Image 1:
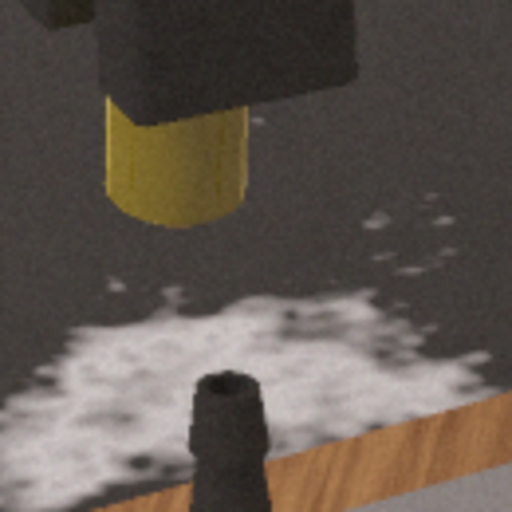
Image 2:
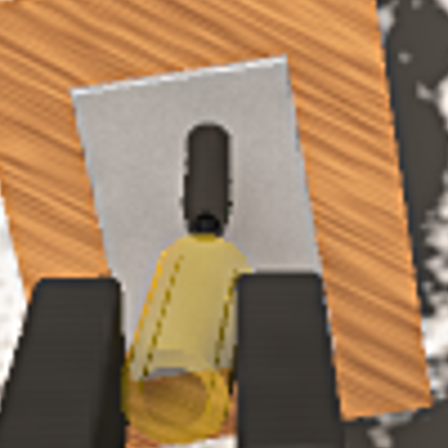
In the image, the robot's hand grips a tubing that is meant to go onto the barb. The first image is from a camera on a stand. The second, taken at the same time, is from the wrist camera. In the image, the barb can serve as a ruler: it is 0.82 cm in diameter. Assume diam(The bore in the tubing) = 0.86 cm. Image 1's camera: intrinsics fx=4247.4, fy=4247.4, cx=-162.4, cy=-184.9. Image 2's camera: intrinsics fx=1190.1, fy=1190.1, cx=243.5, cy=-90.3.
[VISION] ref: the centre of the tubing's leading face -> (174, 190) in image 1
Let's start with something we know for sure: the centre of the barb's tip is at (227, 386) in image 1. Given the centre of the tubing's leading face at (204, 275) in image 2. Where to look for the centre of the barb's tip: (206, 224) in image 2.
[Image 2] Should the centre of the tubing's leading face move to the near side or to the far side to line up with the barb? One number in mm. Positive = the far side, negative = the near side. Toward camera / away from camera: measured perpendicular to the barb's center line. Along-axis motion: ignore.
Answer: 4.8

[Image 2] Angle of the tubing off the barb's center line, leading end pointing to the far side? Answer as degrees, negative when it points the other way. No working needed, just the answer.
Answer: -1

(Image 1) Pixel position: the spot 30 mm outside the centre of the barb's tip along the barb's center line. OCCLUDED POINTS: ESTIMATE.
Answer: (220, 106)

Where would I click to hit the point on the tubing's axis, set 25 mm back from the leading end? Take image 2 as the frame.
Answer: (174, 395)

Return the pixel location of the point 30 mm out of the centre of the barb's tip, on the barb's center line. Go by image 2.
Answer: (202, 341)

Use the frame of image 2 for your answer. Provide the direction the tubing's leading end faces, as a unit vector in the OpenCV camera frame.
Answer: [0.11, -0.27, 0.96]

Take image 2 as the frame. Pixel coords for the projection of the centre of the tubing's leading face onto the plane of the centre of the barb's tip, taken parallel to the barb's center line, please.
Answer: (206, 197)

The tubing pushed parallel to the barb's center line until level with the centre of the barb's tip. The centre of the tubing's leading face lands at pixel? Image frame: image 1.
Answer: (180, 393)
